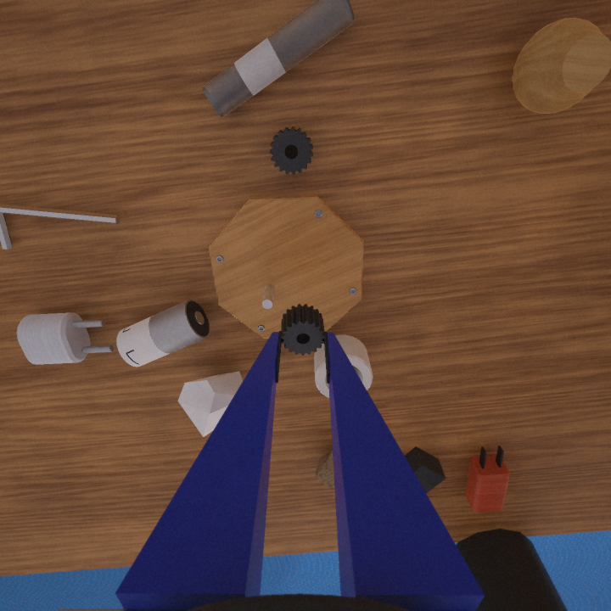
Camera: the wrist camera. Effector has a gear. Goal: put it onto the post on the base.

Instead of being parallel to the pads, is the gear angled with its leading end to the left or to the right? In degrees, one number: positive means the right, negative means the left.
-2
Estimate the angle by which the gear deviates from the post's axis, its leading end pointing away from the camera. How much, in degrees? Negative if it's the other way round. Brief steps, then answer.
If it were straight, the gear would be seen about 30° from end-on
It's seen about 37° from end-on
Its tail end leans 37 - 30 = 7° further from the camera, so its leading end points nearer to the camera
=> -7
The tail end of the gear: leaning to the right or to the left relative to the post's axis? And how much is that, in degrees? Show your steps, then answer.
Leading end at [302, 320]
10 mm back along its center line: [302, 332]
If it were straight, that would be at [302, 330]
The difference has a component of 0.9 px to the right
At about 2.0 px/mm, that's 0.9 / 2.0 = 0.4 mm
Its tail end leans asin(0.4 / 10) = 2° that way, so its leading end points to the left
=> right, 2°
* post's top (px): [267, 304]
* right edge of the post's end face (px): [272, 304]
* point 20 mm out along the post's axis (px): [263, 322]
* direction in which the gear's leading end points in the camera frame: [-0.03, -0.57, 0.82]
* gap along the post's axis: 15.4 mm
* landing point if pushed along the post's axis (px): [302, 307]
